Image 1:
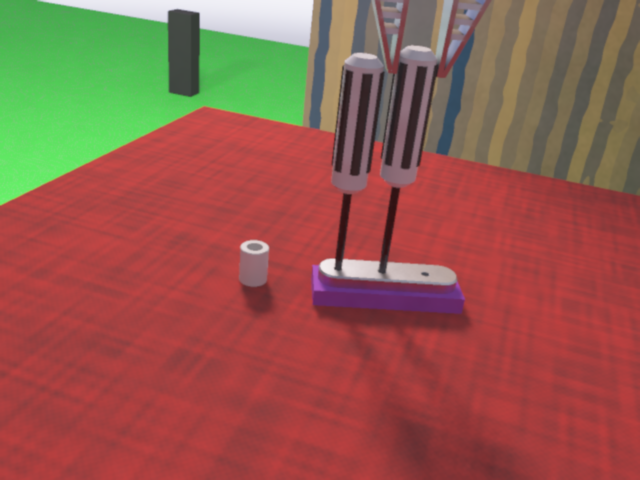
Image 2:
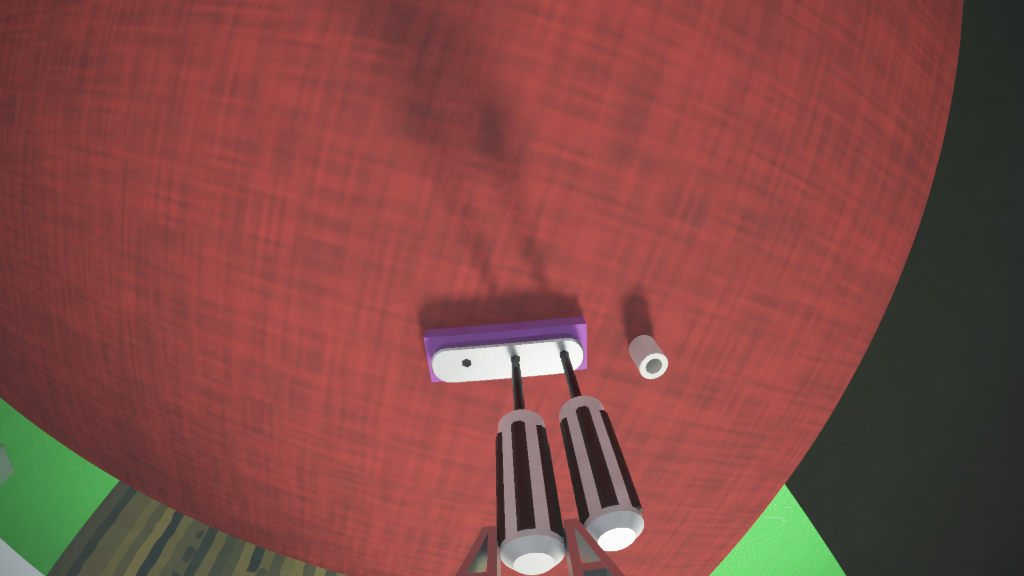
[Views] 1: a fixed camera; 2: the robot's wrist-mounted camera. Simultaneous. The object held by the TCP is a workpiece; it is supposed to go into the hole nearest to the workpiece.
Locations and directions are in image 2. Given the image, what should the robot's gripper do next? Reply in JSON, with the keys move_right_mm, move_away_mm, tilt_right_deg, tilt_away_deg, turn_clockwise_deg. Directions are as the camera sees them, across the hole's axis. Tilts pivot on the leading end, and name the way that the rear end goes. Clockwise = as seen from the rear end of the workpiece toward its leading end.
{"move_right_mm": 0.1, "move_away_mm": 0.1, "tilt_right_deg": 0, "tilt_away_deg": 0, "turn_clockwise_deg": 0}
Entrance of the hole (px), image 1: (381, 271)
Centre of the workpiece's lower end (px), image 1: (382, 271)
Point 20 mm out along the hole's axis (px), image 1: (388, 233)
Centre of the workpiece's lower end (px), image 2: (515, 359)
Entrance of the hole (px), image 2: (515, 359)
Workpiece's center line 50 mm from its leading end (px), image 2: (521, 432)
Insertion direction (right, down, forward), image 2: [-0.04, -0.34, 0.94]
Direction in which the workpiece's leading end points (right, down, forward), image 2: [-0.04, -0.33, 0.94]
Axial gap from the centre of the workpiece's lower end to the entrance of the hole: 0.2 mm
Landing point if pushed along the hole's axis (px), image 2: (515, 359)
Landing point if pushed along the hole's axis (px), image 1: (382, 271)
